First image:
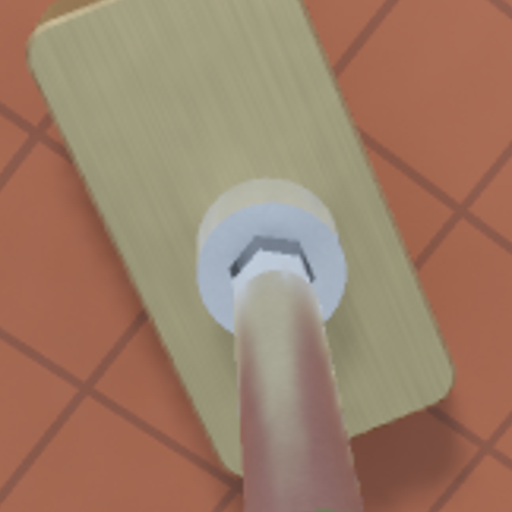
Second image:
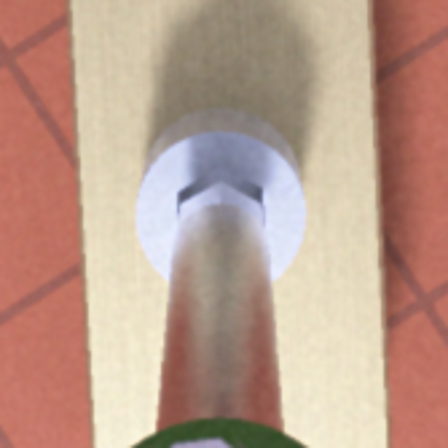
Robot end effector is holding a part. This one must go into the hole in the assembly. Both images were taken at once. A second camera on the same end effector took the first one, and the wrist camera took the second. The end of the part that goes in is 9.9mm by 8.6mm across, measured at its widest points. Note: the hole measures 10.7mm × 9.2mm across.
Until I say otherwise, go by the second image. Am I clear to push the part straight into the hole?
No. Roll the part 3° counterclockwise, as seen from its tail end. Then guide it straight in.
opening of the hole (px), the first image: (272, 274)
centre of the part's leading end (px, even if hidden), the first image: (273, 285)
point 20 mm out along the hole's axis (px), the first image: (279, 325)
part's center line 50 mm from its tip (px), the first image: (294, 442)
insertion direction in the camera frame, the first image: [-0.19, -0.31, 0.93]
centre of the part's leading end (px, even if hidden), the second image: (221, 226)
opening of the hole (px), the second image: (220, 215)
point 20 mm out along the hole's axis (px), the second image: (220, 265)
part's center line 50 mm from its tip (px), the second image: (220, 381)
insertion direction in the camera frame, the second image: [0.00, -0.08, 1.00]
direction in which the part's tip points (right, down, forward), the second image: [0.00, -0.08, 1.00]
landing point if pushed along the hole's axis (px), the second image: (221, 215)
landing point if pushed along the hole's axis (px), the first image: (272, 274)
